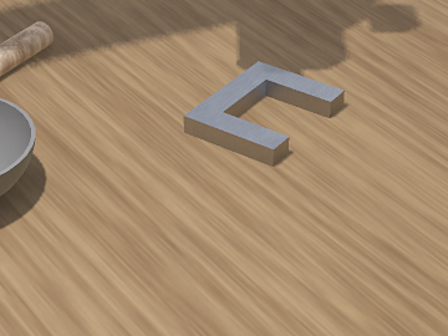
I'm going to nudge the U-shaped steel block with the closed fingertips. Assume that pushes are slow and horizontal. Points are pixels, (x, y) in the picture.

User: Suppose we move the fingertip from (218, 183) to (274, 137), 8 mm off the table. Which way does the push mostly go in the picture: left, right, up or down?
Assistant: right

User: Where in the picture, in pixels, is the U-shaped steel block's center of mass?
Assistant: (256, 108)

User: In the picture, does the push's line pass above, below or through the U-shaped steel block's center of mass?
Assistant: Below it

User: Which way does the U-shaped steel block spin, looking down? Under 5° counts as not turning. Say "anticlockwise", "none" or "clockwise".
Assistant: anticlockwise
